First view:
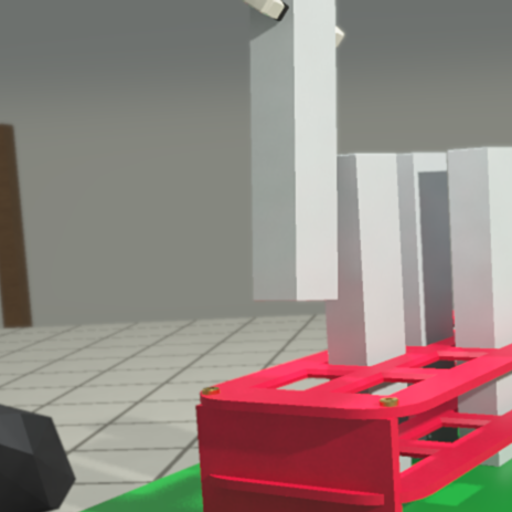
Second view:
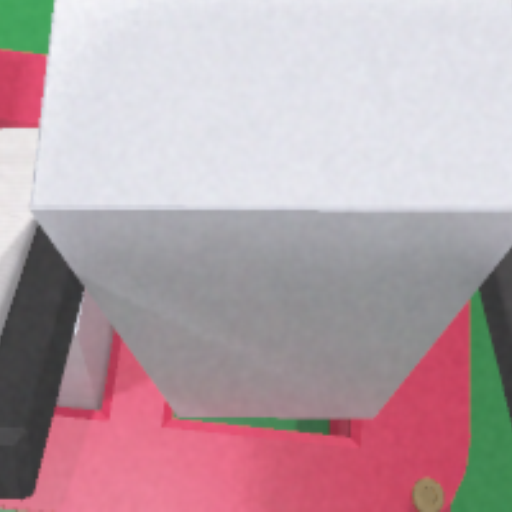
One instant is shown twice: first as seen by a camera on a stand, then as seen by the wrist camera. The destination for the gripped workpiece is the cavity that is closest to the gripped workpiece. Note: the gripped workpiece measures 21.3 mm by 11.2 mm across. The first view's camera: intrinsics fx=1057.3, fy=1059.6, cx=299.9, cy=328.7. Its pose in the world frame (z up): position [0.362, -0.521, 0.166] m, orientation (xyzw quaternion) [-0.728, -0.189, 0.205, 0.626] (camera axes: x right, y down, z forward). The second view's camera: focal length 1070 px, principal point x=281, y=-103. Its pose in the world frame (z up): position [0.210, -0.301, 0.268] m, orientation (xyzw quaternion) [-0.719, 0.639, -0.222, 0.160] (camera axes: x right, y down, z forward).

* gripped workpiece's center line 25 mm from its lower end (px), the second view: x=277, y=321
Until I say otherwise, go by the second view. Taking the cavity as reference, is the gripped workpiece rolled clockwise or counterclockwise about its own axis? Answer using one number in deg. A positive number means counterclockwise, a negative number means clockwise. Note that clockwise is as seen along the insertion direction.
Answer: 5
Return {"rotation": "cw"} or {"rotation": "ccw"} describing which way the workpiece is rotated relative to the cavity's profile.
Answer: {"rotation": "ccw"}
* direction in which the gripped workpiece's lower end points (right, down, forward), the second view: [-0.01, 0.52, 0.85]
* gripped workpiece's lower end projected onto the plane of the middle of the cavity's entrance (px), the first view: x=301, y=378
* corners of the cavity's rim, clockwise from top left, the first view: x=255, y=386, x=307, y=369, x=350, y=371, x=301, y=389
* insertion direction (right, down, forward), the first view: [0.06, 0.99, 0.13]
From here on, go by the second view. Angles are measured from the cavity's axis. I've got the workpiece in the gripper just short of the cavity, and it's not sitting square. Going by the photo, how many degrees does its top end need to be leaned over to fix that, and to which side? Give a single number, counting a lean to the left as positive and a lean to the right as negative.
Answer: -6°
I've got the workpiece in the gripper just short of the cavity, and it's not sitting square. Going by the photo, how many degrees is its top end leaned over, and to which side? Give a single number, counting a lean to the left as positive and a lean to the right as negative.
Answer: 6°
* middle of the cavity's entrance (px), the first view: x=304, y=378
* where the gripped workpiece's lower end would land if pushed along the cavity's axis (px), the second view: x=260, y=383
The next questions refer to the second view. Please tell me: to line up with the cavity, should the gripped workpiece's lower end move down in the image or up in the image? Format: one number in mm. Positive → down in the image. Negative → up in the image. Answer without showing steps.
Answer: -1
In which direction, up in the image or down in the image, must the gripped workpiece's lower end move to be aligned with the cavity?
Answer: up
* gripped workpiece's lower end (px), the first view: x=296, y=300
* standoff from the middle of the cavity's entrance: 19 mm
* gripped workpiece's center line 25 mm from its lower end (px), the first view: x=295, y=193
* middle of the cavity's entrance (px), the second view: x=267, y=373
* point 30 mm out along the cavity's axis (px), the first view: x=296, y=251
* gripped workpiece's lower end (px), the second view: x=276, y=362
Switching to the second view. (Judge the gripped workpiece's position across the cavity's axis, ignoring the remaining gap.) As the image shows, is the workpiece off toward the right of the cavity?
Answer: No
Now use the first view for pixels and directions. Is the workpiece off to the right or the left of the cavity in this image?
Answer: The left
